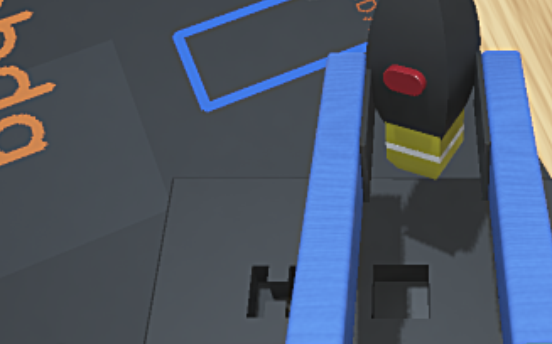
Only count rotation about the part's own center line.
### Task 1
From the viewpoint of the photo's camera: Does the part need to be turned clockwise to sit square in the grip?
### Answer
no

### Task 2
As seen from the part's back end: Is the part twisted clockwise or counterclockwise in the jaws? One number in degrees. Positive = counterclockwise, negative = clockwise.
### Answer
-25.6
